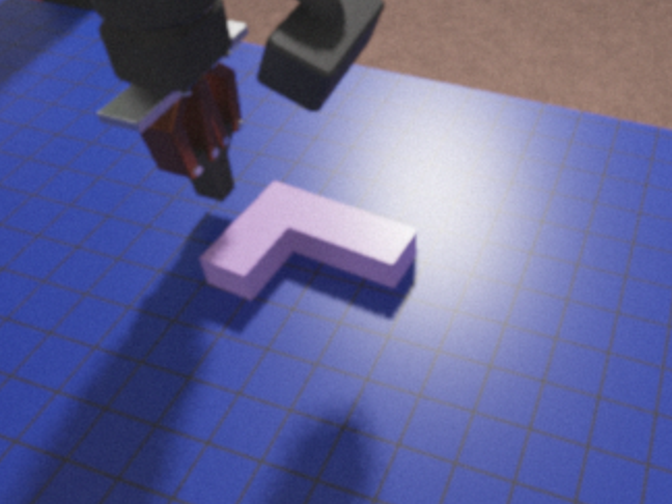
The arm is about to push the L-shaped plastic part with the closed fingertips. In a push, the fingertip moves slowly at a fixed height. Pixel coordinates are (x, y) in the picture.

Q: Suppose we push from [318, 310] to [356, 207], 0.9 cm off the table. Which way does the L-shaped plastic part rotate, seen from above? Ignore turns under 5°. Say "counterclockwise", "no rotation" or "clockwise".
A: counterclockwise
